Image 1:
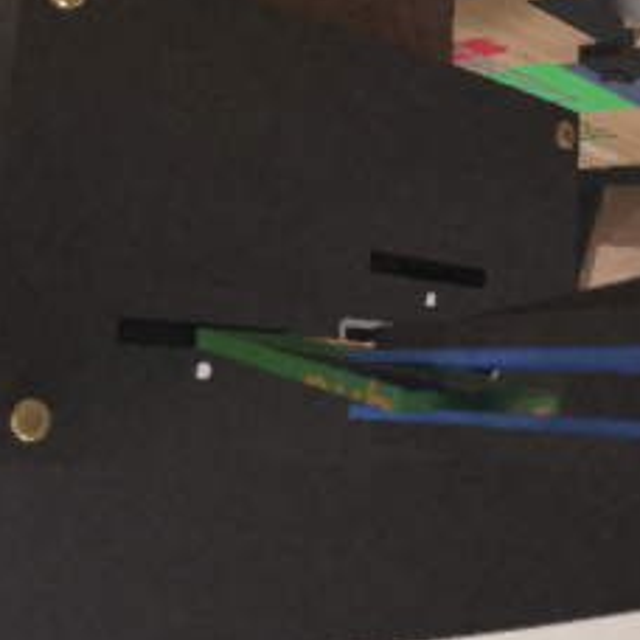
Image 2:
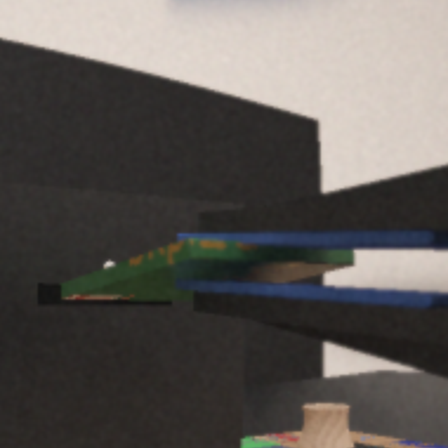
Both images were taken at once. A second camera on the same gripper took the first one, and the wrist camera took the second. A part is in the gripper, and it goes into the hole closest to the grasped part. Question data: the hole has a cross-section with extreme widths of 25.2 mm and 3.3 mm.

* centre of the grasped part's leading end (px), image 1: (280, 343)
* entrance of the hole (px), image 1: (205, 336)
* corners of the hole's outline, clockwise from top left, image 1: (117, 316), (285, 330), (283, 354), (115, 343)
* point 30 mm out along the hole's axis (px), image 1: (354, 349)
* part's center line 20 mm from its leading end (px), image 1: (398, 377)
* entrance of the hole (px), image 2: (108, 295)
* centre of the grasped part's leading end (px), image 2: (136, 293)
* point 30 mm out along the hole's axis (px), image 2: (229, 291)
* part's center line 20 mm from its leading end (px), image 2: (217, 270)
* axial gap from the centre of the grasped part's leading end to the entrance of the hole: 12.7 mm
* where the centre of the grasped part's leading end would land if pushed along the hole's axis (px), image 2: (92, 294)
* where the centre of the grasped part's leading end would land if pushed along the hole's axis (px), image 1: (224, 338)
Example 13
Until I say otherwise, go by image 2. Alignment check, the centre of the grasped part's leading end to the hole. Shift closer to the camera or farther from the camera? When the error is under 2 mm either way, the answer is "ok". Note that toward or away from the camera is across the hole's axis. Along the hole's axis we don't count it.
farther
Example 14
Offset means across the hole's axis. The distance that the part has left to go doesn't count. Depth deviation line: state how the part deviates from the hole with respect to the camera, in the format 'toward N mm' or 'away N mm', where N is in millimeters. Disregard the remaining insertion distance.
toward 2.9 mm
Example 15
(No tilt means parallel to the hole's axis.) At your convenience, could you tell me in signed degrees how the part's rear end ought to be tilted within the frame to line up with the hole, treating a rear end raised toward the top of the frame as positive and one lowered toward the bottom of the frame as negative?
-7°
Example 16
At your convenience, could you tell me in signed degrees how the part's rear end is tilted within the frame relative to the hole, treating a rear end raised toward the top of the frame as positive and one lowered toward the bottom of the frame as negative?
+7°
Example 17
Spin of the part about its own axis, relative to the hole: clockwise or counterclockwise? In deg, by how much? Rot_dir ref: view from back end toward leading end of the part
0°
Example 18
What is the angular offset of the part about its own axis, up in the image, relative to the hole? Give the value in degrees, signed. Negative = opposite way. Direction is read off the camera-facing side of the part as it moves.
0
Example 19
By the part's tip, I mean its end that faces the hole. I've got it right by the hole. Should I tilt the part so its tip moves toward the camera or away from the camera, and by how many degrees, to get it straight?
Tip toward the camera, 3°
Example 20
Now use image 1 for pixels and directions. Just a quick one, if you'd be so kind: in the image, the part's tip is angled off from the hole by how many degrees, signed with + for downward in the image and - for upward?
-7°
